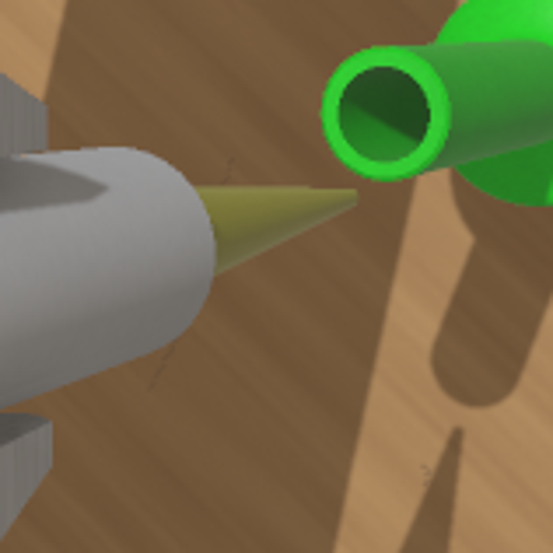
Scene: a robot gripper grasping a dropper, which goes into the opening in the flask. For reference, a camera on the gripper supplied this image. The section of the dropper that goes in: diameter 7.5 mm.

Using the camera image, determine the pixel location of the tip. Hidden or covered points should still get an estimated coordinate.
[350, 197]

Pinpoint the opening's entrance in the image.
[383, 114]

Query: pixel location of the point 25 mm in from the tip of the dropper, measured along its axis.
[261, 218]

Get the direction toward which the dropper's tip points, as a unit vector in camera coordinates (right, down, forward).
[0.25, 0.02, 0.97]

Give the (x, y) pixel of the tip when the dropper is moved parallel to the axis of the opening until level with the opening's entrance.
[366, 193]

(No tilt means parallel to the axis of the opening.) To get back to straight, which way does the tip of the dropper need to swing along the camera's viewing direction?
Toward the camera

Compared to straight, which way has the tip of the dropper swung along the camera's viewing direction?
Away from the camera

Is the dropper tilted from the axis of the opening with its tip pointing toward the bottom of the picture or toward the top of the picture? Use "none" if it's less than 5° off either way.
none

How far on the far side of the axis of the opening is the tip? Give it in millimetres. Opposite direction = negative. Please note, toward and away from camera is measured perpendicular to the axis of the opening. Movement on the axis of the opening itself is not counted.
2.9

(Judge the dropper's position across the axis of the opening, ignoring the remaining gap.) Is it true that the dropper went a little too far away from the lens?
Yes

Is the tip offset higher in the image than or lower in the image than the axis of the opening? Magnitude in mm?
6.2 mm lower

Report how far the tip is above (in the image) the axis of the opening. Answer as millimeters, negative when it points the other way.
-6.2
